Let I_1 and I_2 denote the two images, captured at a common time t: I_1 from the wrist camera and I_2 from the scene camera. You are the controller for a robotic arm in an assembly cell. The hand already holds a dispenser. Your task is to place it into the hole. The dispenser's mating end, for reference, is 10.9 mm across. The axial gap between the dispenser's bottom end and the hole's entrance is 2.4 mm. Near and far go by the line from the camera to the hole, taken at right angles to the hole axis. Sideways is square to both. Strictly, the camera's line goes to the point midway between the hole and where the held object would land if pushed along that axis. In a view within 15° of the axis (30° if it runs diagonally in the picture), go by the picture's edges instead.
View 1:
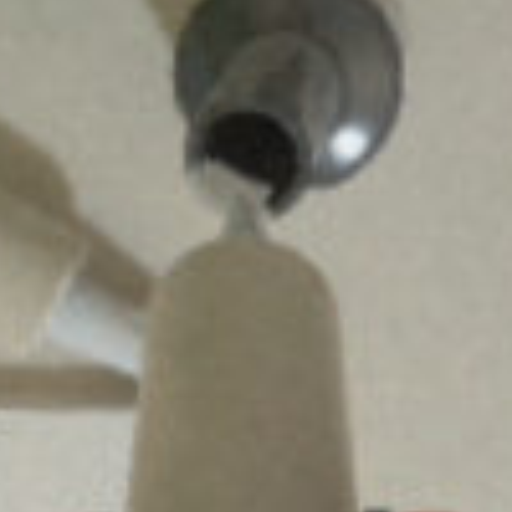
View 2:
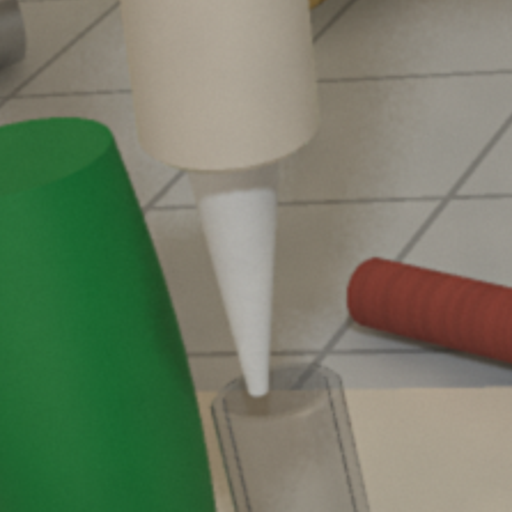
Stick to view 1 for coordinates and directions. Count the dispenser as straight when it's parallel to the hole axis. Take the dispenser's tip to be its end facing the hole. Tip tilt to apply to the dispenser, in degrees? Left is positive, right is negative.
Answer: -9.1°

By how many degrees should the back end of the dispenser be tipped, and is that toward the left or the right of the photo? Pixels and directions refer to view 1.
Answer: 9.1°, toward the left.

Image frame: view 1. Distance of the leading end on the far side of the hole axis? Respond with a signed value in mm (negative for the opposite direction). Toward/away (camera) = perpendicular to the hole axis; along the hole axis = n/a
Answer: 4

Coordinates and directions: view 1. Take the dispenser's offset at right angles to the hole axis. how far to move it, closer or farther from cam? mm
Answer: closer, 4 mm
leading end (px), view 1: (243, 203)
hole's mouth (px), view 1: (247, 161)
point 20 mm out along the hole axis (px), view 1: (220, 215)
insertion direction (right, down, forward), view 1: [0.14, -0.48, 0.87]
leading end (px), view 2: (258, 390)
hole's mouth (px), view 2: (275, 391)
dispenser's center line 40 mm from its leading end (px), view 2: (221, 67)
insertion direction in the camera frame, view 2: [0.18, 0.91, 0.37]
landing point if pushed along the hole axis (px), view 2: (262, 409)
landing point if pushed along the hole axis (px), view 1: (246, 197)

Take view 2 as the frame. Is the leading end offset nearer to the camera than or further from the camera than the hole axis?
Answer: nearer

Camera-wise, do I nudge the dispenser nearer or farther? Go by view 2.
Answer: farther
